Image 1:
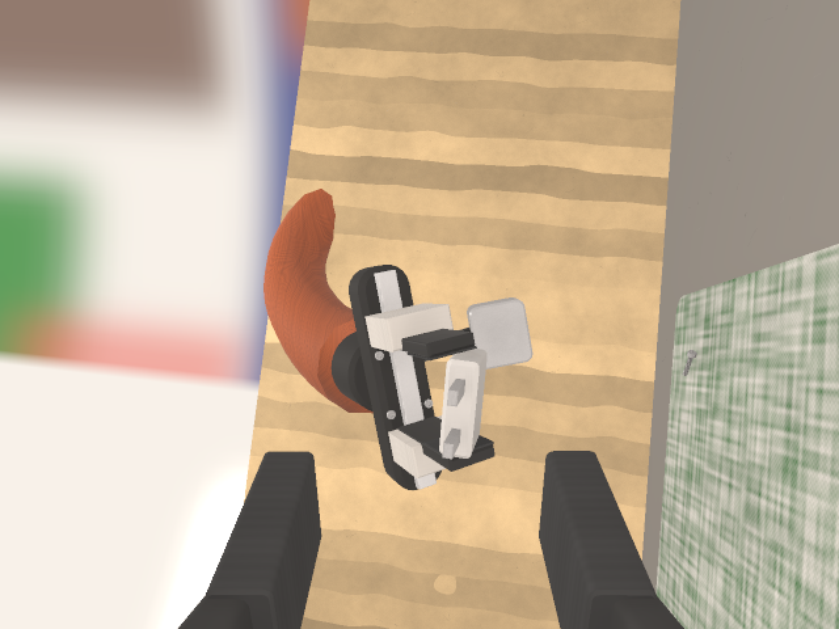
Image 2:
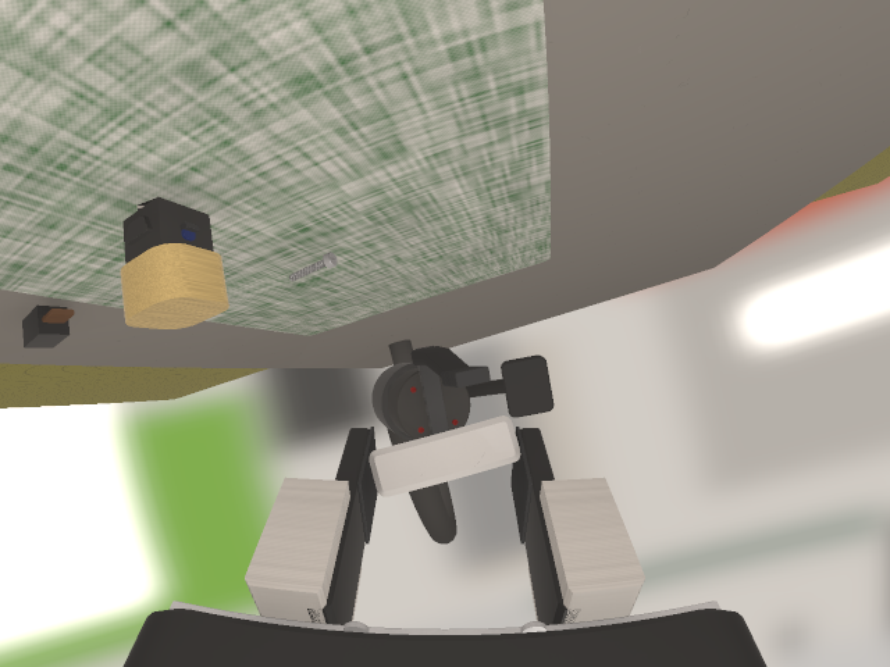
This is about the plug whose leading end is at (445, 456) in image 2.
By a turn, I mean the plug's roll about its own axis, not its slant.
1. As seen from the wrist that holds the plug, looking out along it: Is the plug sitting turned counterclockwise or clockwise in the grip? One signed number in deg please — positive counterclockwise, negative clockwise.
15.4
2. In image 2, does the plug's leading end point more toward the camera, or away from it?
Away
